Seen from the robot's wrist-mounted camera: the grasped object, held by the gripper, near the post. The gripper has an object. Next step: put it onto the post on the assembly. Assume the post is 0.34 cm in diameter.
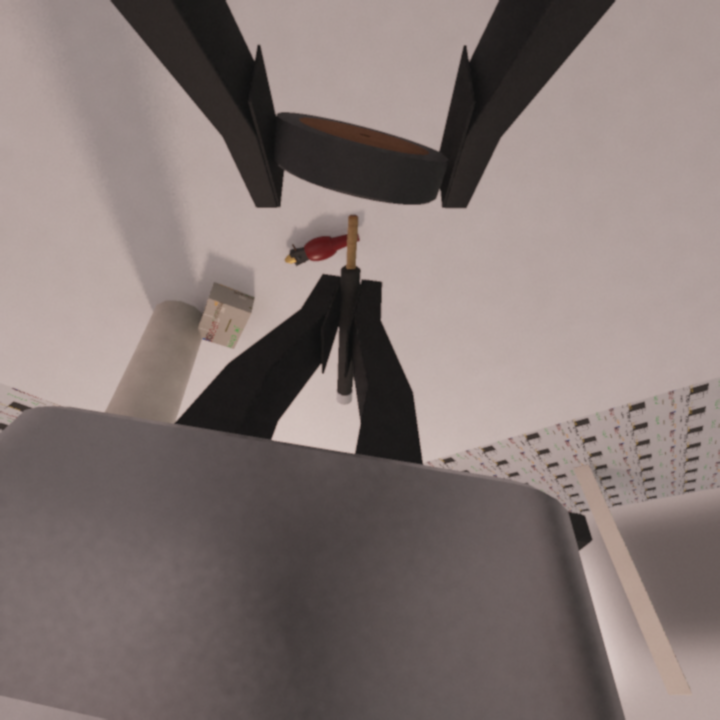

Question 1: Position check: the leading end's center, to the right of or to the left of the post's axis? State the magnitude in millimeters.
Right, 0.6 mm
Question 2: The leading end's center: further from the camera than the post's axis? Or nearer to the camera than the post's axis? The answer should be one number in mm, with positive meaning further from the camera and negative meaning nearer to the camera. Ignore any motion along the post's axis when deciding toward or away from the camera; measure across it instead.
1.6
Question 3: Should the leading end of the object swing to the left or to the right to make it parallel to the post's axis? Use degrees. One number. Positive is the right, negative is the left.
9
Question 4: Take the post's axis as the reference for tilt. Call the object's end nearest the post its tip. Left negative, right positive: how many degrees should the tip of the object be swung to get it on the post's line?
9°
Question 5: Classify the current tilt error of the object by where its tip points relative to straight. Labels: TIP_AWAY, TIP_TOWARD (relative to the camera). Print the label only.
TIP_TOWARD
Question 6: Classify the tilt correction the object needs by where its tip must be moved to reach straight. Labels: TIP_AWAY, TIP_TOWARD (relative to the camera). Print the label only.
TIP_AWAY
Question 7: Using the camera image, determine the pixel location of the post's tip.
(353, 215)
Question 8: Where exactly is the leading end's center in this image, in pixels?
(357, 177)
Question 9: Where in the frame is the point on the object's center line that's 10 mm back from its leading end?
(364, 139)
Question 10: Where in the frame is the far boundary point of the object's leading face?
(357, 162)
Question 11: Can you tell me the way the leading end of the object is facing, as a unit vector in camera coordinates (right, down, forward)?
[-0.21, 0.77, 0.60]
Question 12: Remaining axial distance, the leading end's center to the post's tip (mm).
11.0 mm
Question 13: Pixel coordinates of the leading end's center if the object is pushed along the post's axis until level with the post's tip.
(355, 214)
